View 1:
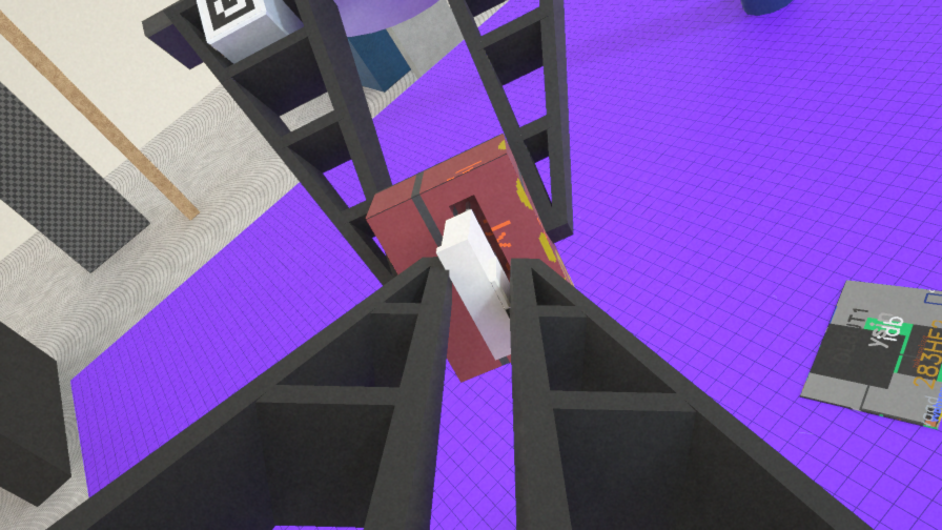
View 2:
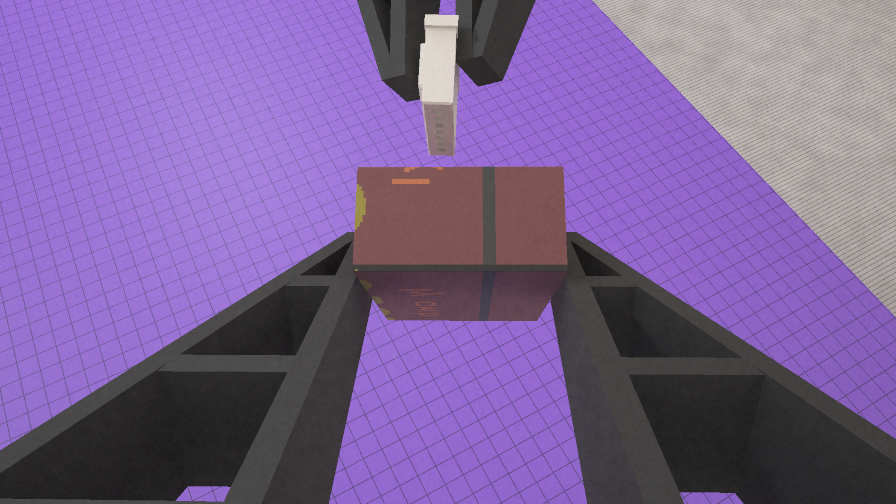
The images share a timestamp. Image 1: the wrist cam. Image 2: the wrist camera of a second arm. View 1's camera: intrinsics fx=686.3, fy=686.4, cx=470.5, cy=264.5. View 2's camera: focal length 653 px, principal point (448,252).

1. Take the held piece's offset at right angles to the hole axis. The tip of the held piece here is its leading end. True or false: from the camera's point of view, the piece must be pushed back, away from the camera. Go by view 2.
True

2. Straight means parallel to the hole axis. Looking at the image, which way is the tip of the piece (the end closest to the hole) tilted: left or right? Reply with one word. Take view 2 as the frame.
left

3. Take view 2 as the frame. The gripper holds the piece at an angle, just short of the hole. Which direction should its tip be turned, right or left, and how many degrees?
Right, 2 degrees

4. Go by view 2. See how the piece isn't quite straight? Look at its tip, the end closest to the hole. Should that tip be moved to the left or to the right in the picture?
Right
